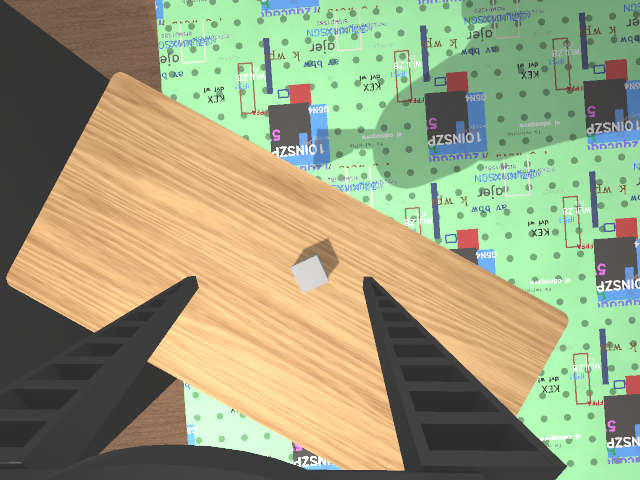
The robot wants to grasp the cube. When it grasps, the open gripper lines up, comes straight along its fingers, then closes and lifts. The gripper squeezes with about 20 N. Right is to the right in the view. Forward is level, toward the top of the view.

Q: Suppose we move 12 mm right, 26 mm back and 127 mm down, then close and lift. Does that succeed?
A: No.

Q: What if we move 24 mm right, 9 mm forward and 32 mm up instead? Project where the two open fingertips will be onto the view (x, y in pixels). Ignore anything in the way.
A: [216, 274] and [445, 274]

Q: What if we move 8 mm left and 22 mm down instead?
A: [203, 275] and [342, 275]

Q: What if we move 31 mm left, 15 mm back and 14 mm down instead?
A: [155, 304] and [303, 304]

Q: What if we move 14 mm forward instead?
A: [197, 253] and [363, 253]

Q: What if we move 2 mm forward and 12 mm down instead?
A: [208, 274] and [359, 274]

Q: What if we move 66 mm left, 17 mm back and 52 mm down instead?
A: [144, 292] and [258, 293]

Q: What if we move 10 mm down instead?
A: [207, 278] and [359, 278]

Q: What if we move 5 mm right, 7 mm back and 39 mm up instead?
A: [150, 323] and [397, 323]
